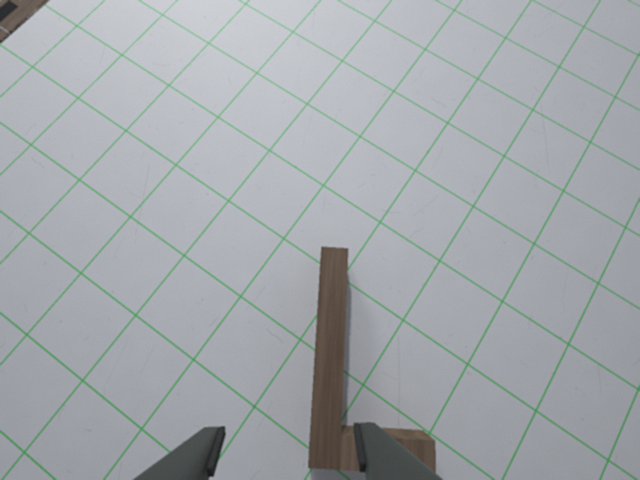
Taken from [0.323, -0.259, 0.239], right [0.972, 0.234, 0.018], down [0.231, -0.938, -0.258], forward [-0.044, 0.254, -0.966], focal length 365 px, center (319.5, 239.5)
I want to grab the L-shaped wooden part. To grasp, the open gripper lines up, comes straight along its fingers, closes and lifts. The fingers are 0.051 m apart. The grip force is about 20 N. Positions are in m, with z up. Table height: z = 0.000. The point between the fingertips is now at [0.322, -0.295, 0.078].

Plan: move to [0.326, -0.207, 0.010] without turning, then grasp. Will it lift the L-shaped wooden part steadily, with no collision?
Yes

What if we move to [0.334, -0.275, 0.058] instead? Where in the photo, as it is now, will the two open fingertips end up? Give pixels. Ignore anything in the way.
[274, 379] and [383, 376]

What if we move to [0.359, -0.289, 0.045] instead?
[318, 418] and [423, 415]

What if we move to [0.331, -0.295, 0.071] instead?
[250, 431] and [372, 427]

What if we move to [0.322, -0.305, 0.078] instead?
[218, 457] and [347, 454]

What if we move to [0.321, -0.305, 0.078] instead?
[216, 455] and [346, 451]

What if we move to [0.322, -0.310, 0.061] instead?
[224, 457] and [341, 453]

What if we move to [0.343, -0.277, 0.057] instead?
[291, 389] and [400, 386]
